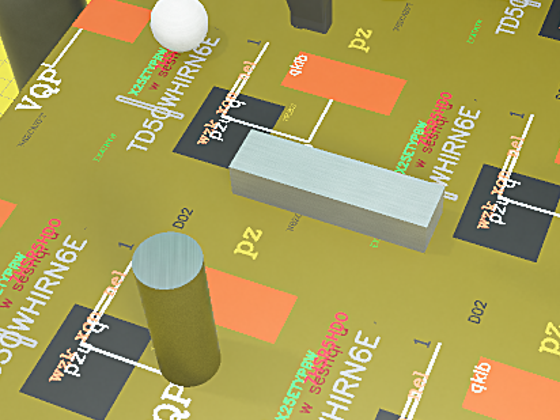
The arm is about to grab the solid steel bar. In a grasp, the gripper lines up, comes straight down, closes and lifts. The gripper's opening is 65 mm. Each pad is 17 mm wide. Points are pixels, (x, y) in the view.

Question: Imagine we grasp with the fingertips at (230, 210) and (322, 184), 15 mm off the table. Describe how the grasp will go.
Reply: A finger hits the solid steel bar on the way in.
